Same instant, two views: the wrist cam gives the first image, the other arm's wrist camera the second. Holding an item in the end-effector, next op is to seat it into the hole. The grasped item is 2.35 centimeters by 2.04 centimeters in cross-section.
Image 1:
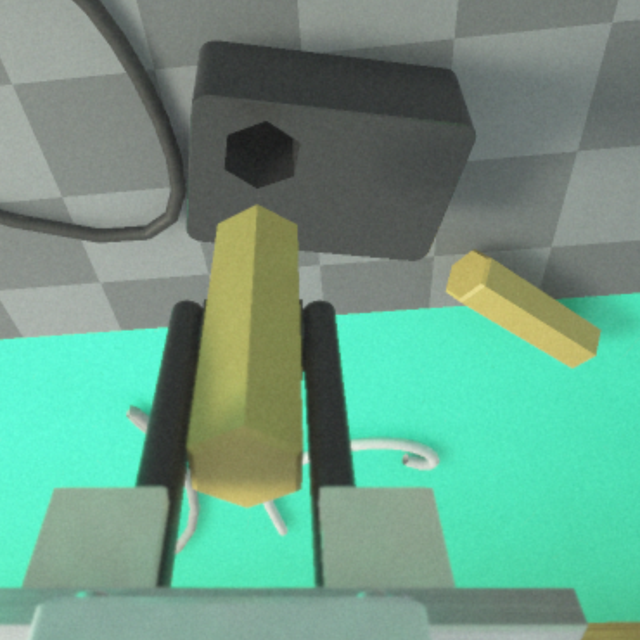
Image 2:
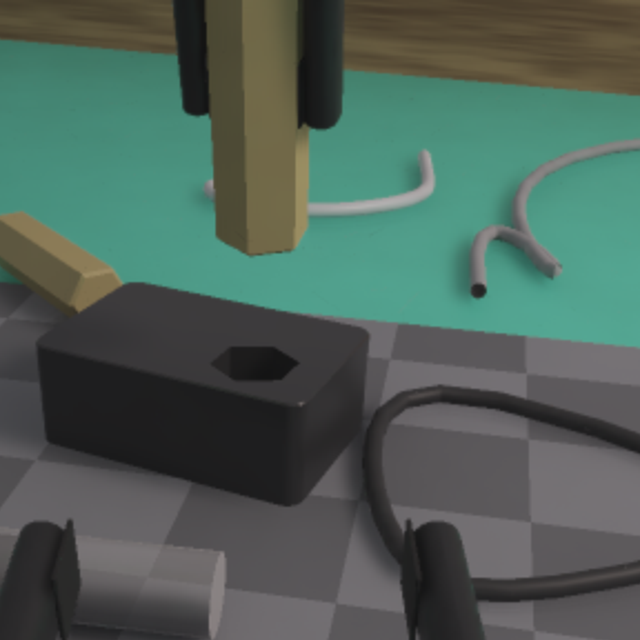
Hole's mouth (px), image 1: (261, 156)
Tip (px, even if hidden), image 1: (258, 241)
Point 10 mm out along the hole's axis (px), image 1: (261, 177)
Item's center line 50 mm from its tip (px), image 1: (250, 376)
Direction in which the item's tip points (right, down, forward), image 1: [0.01, -0.64, 0.77]
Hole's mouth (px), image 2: (254, 363)
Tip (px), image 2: (262, 236)
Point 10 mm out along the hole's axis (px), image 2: (255, 328)
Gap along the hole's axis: 34 mm
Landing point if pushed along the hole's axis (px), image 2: (259, 360)
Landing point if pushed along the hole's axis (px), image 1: (259, 161)

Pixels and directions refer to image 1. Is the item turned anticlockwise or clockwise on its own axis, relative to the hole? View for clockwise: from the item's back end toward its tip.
Anticlockwise

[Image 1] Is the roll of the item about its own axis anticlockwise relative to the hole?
Yes

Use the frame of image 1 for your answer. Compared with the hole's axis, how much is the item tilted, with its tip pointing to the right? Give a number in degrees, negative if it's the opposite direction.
1

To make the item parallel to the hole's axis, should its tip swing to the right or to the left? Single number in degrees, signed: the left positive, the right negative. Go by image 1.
1

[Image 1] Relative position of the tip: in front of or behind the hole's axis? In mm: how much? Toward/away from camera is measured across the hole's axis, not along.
Behind, 2 mm

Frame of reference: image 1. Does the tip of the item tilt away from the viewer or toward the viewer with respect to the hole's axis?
Away

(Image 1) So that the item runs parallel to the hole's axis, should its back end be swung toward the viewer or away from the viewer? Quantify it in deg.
Away, 9°
